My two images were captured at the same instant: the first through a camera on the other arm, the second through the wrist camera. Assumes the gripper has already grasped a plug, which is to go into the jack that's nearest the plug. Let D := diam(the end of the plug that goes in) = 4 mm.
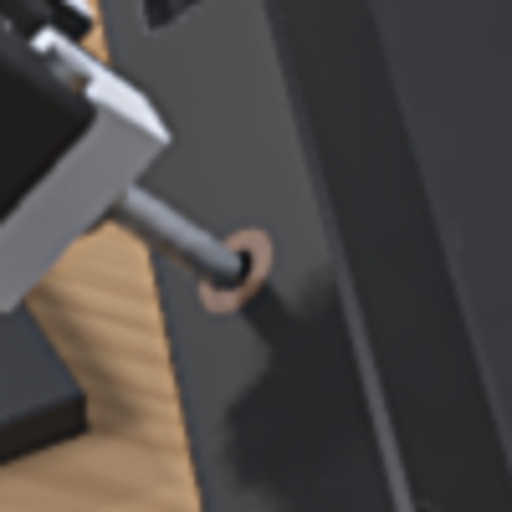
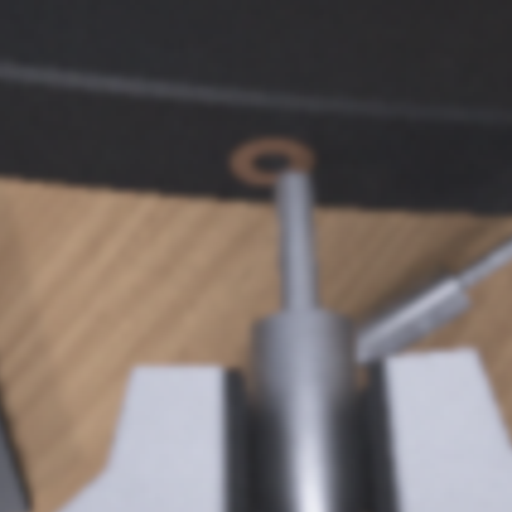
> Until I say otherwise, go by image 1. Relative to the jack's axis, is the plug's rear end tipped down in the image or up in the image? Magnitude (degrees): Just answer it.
down, 1°

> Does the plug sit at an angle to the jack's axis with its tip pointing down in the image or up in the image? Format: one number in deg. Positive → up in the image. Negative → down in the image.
+1

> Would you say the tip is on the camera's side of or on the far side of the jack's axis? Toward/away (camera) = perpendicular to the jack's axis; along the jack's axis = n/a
camera's side
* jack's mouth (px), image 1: [236, 270]
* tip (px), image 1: [228, 274]
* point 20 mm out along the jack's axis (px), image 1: [92, 169]
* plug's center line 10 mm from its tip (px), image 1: [155, 226]
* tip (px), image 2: [293, 177]
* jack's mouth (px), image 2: [272, 162]
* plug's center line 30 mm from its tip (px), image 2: [308, 443]
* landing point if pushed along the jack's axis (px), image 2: [292, 162]
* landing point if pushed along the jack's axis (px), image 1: [242, 284]
